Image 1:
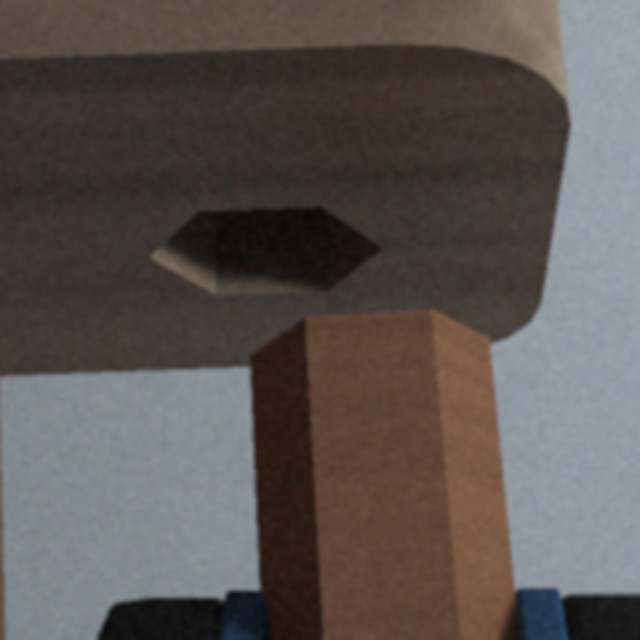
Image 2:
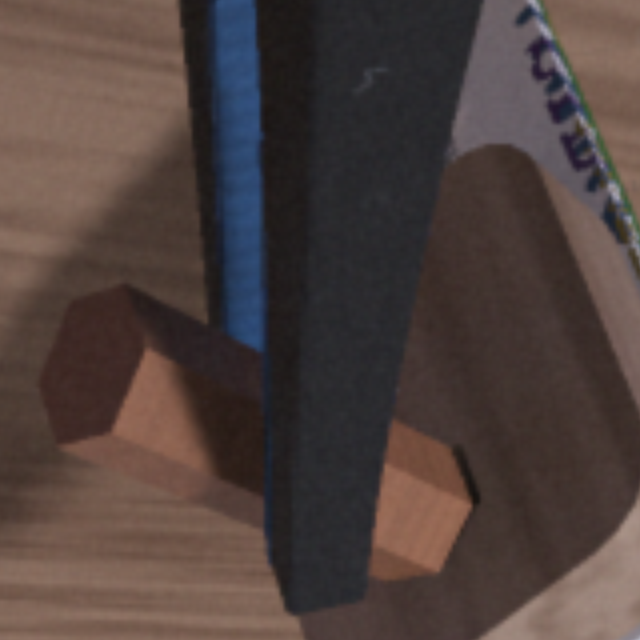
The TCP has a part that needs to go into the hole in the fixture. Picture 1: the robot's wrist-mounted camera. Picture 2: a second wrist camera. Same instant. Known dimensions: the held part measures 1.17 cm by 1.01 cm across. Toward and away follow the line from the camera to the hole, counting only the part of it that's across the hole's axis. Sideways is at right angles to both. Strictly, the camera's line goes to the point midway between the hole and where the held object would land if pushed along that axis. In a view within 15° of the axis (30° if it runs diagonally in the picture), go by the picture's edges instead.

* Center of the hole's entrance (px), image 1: (266, 253)
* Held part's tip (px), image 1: (369, 347)
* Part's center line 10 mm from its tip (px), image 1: (384, 555)
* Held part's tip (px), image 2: (417, 515)
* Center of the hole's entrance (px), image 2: (425, 508)
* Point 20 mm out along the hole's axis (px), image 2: (275, 419)
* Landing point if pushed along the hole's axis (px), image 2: (459, 540)
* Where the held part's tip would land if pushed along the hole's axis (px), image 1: (365, 232)
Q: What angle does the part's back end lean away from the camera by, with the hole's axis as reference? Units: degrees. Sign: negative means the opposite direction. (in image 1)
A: 3
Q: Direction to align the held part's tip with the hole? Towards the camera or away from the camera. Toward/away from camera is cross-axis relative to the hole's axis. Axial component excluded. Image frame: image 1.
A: Away
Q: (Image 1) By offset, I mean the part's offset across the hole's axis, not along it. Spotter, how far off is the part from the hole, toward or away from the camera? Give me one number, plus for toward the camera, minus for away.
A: +2.1 mm
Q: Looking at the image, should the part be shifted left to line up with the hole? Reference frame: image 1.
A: Yes
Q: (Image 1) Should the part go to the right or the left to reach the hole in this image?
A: The left
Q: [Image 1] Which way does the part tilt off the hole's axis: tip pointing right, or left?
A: Left
